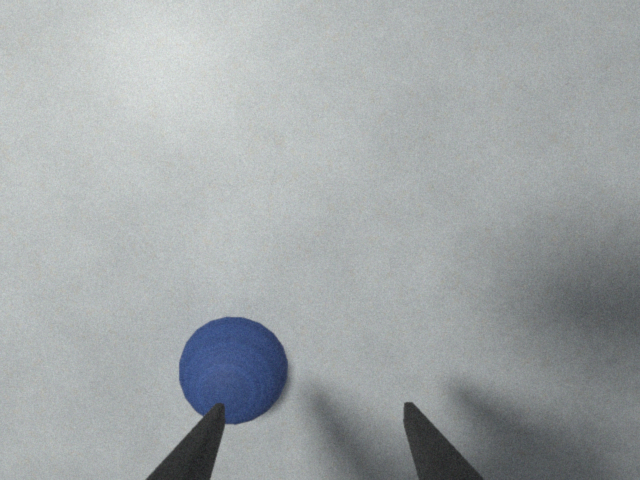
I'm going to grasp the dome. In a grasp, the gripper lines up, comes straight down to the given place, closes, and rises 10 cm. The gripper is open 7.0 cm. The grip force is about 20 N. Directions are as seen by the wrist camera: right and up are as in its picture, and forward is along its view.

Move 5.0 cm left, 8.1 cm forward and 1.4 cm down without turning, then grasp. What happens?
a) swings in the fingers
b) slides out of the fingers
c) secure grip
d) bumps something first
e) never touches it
c

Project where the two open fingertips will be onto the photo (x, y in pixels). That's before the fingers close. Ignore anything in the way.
(165, 386) and (289, 385)

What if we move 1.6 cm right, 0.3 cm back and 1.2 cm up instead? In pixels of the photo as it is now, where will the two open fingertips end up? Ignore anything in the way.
(266, 385) and (447, 384)

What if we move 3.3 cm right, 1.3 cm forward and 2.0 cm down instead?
(310, 449) and (476, 447)

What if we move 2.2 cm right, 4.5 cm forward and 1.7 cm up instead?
(287, 345) and (431, 344)

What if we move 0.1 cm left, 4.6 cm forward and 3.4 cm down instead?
(242, 448) and (385, 447)
